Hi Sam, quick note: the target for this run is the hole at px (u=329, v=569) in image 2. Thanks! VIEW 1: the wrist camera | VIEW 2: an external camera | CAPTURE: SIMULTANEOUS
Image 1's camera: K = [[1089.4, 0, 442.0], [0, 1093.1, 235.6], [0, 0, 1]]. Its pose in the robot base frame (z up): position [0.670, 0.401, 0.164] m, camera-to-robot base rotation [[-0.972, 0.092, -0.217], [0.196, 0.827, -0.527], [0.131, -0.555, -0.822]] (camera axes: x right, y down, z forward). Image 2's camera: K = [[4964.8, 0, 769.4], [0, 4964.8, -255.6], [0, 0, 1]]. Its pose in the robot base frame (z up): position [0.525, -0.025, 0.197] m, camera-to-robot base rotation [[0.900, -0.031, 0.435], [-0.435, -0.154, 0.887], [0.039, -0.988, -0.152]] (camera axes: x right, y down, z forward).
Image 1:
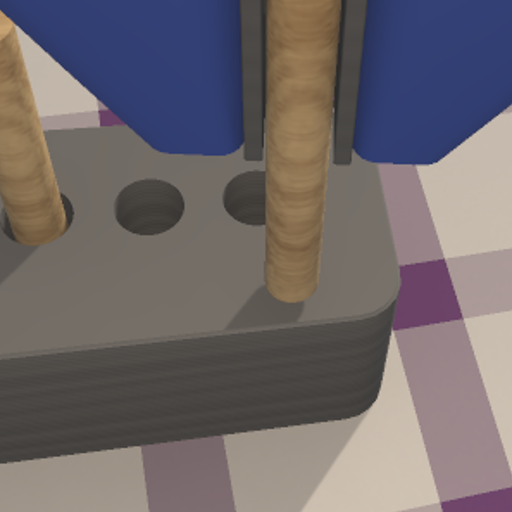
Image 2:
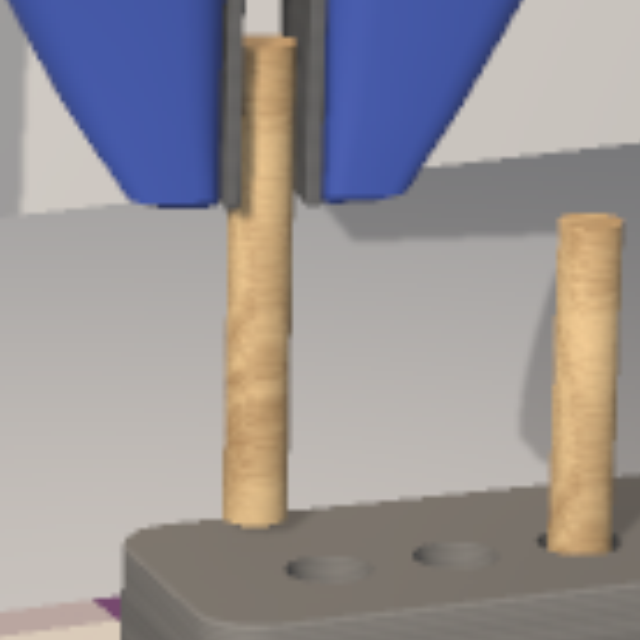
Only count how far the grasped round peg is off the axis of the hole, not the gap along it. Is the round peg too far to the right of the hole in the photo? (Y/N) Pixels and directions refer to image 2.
N

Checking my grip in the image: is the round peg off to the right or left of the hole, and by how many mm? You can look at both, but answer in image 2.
Left, 6 mm

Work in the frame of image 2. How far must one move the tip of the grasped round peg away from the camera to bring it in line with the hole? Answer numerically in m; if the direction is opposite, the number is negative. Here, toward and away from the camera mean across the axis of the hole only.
-0.010

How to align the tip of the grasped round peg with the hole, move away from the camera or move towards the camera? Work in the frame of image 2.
towards
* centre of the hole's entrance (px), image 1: (256, 197)
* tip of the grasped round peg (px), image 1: (291, 279)
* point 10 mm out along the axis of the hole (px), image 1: (256, 137)
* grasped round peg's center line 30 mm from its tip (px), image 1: (301, 74)
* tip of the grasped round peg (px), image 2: (254, 516)
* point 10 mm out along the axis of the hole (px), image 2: (332, 448)
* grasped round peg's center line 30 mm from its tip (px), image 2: (261, 159)
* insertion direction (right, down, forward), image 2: [-0.04, 0.99, 0.15]
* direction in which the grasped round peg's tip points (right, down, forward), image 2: [-0.03, 0.99, 0.15]
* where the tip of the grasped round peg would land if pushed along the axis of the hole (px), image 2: (254, 531)
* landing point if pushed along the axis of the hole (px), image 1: (291, 286)
